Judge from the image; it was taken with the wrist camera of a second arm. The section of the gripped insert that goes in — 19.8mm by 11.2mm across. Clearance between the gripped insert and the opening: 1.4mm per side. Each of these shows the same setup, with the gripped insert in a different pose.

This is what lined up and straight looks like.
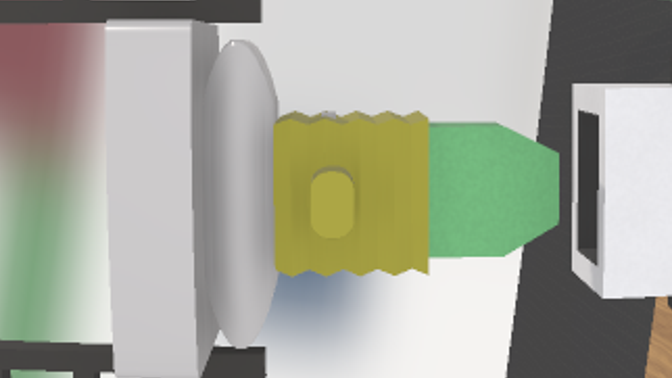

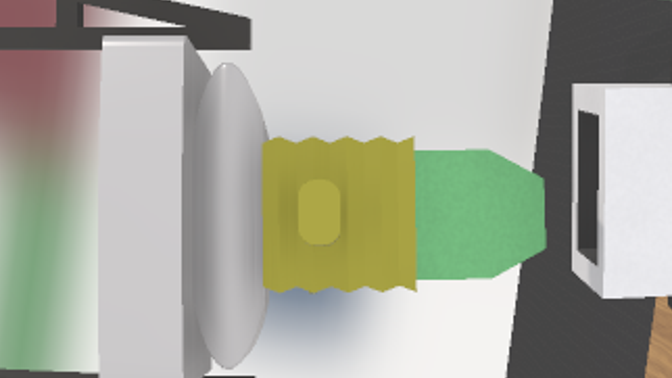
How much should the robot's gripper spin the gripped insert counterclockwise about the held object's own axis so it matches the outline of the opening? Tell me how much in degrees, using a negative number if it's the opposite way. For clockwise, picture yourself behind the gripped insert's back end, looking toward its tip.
-11

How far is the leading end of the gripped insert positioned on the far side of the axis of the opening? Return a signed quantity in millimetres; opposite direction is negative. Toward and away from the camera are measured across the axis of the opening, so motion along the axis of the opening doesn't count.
+2.5

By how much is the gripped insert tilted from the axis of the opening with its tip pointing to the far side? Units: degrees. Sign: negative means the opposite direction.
0
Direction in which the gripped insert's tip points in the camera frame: [0.99, 0.00, 0.10]
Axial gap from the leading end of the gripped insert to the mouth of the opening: 7.1 mm

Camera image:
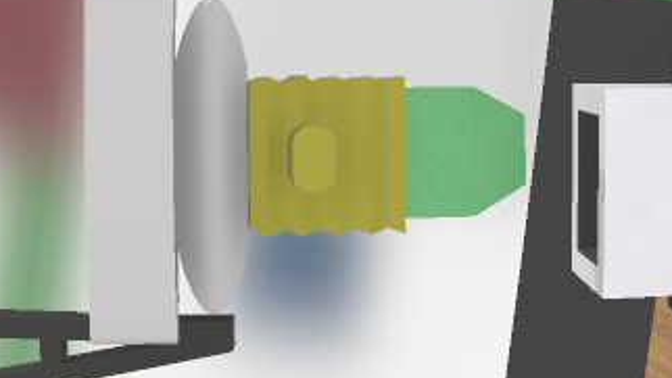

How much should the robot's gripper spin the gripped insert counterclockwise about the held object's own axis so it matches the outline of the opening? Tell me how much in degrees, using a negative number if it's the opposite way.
-2

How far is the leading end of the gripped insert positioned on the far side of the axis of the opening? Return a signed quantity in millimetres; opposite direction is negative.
+3.3

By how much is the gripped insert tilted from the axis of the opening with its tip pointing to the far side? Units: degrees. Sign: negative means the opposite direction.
+7
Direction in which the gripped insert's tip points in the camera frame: [0.97, 0.00, 0.23]
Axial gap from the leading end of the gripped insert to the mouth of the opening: 10.3 mm

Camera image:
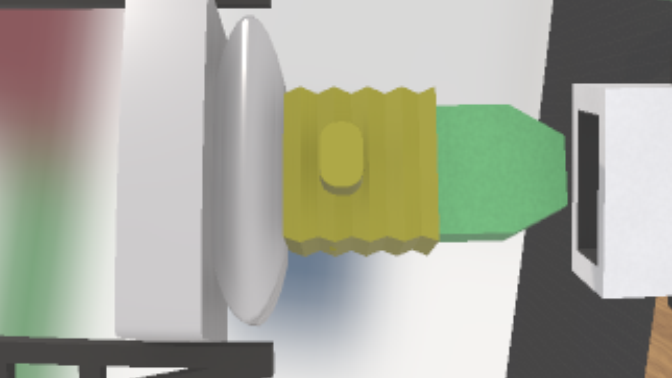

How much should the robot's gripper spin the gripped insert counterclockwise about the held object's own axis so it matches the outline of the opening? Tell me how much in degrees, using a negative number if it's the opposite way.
-16

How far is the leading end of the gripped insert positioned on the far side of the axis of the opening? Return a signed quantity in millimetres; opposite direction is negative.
+0.9

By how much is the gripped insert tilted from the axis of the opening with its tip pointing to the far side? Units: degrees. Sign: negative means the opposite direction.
0
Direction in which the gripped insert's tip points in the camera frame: [0.99, 0.00, 0.10]
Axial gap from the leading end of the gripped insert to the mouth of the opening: 3.9 mm

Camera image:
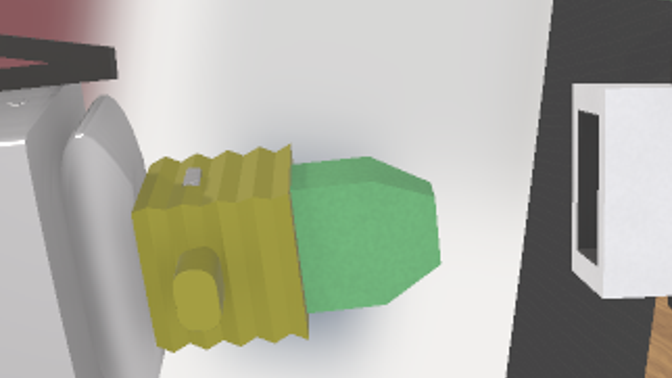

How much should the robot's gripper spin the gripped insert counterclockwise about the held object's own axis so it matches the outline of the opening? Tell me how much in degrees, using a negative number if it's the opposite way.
+14

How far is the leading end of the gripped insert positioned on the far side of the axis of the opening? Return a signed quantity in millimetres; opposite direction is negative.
-4.1

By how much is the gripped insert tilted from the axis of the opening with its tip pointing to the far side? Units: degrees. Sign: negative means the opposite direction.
-1
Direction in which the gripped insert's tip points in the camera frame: [0.99, -0.10, 0.10]
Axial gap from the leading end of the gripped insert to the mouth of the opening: 24.4 mm

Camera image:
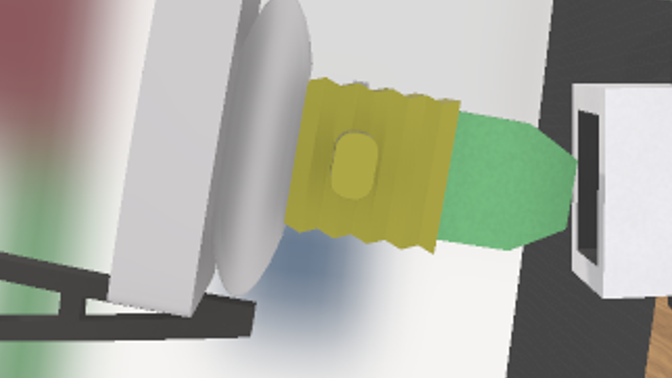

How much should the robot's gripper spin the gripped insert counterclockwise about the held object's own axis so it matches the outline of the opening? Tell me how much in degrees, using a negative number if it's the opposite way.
-1

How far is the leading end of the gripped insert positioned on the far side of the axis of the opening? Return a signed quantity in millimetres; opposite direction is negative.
+2.1

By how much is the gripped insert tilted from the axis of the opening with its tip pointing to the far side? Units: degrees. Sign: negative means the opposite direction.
+1
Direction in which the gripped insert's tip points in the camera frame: [0.98, 0.18, 0.10]
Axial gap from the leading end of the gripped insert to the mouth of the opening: 2.8 mm

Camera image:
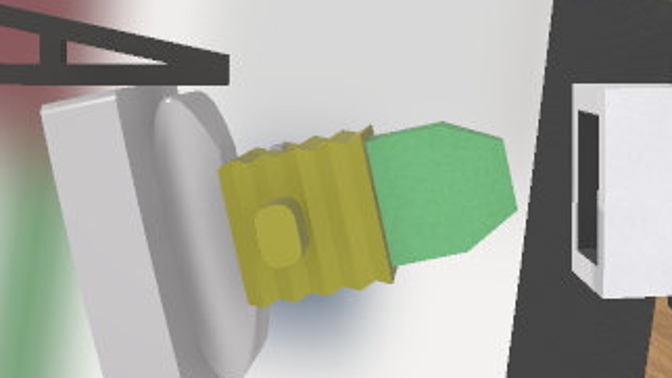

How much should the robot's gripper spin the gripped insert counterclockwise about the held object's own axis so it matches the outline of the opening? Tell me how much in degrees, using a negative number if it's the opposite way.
0

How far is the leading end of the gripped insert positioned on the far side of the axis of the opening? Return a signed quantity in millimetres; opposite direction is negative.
+2.0

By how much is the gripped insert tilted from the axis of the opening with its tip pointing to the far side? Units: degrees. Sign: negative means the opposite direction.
-8
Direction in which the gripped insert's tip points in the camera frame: [0.98, -0.20, -0.01]
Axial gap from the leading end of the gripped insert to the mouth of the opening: 12.1 mm
